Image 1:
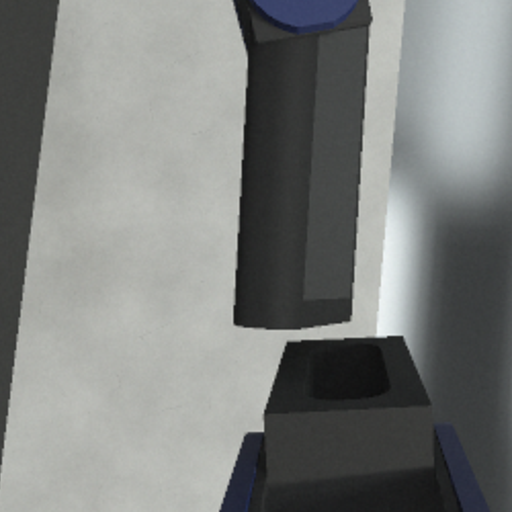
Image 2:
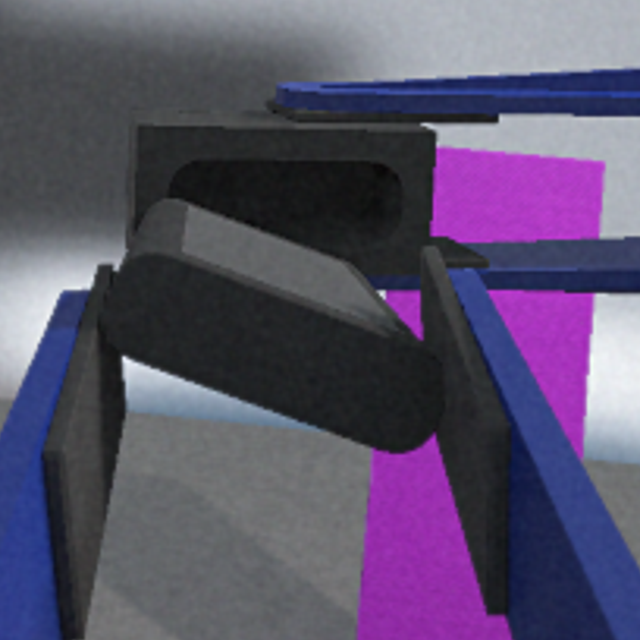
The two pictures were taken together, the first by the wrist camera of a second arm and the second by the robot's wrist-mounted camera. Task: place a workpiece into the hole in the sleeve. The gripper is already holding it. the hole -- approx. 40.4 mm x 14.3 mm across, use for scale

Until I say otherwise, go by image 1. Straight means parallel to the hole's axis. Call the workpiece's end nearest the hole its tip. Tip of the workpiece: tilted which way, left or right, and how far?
6.4° to the left
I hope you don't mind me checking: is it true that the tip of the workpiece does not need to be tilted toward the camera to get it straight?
Yes
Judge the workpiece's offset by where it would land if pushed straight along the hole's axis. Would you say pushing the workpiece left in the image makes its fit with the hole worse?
Yes
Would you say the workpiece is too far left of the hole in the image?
Yes
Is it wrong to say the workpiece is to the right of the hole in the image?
Yes
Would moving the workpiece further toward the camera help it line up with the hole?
Yes
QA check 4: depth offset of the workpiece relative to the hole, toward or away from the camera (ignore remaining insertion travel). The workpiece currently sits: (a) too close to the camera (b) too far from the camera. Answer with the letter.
b
